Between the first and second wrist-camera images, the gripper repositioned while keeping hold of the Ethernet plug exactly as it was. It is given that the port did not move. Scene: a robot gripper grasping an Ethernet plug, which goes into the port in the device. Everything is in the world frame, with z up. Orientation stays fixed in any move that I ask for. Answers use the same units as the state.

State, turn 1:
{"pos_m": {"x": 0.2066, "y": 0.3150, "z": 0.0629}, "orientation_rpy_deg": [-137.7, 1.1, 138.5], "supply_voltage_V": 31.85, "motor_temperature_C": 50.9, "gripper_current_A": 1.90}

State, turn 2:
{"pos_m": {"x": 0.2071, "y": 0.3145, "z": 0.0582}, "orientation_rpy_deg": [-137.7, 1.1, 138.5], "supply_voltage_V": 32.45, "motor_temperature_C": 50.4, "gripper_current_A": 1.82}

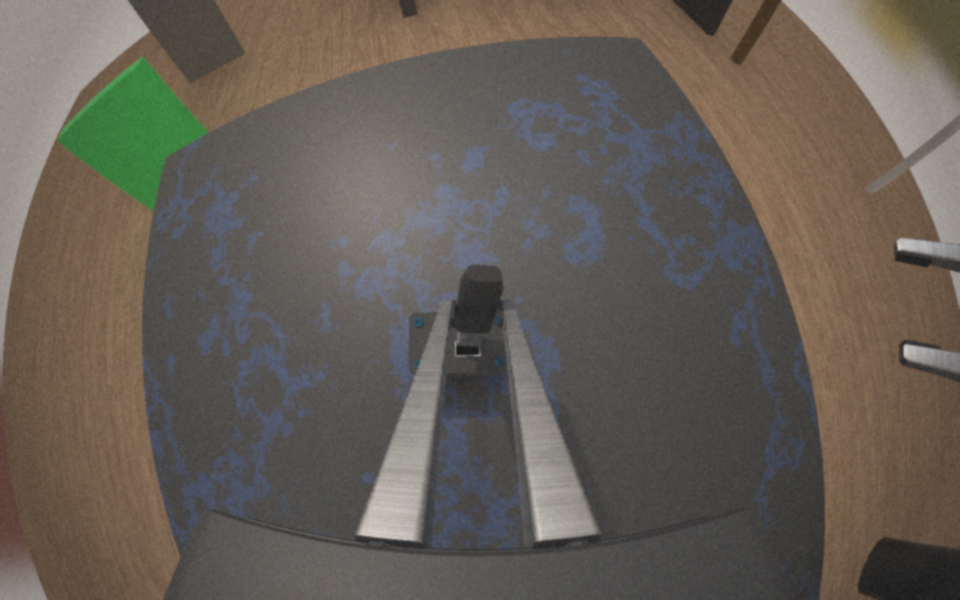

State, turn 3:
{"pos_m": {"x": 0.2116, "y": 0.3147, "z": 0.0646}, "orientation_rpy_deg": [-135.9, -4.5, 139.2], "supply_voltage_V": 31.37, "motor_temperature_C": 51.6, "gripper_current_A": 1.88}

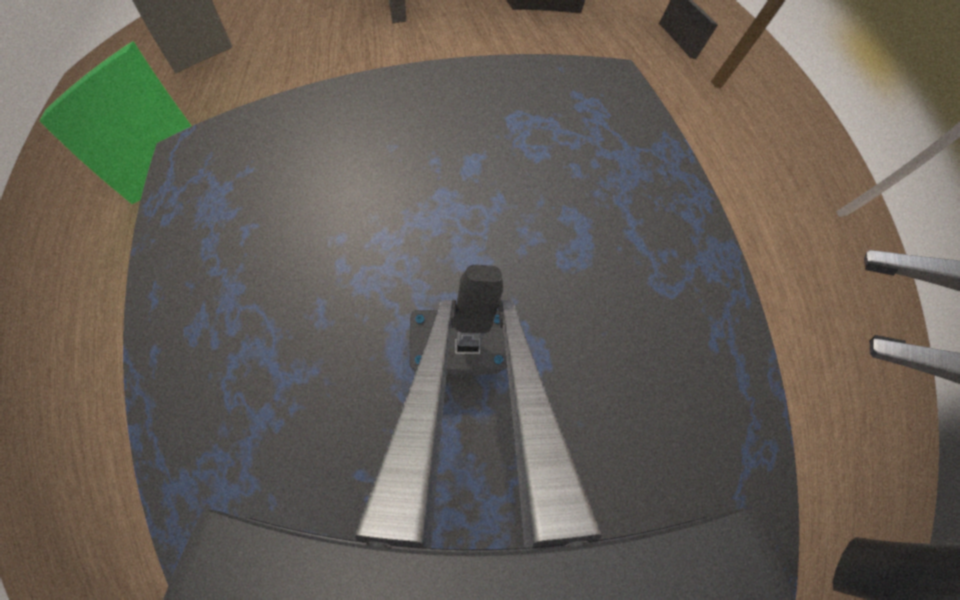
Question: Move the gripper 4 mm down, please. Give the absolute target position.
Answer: {"x": 0.2116, "y": 0.3147, "z": 0.0606}
